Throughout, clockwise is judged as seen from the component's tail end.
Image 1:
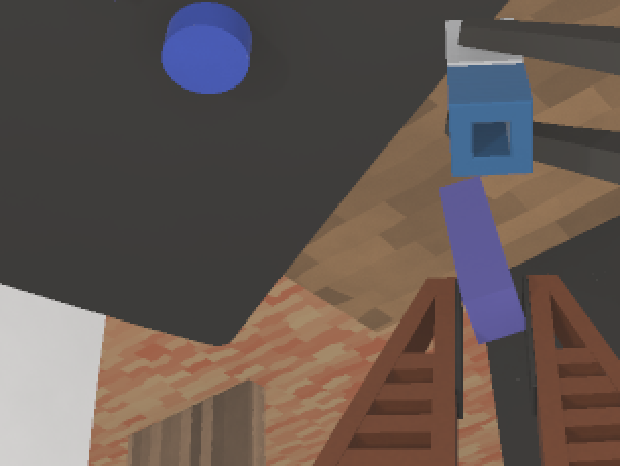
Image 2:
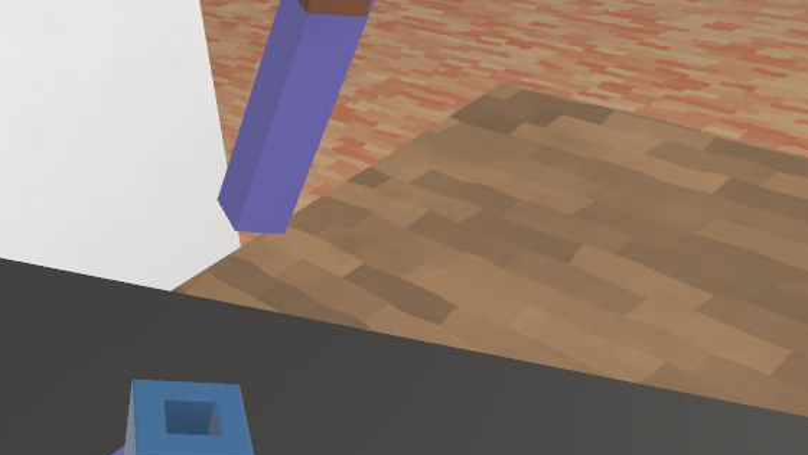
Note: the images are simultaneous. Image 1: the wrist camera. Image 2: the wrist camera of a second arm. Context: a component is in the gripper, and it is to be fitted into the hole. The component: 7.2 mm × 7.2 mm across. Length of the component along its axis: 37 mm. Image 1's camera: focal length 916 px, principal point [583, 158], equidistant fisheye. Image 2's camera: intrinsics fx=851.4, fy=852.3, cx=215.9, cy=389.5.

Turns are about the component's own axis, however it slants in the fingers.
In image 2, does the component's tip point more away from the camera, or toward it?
away

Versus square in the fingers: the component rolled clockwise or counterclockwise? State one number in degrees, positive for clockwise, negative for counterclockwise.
-14

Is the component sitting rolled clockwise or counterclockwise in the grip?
counterclockwise
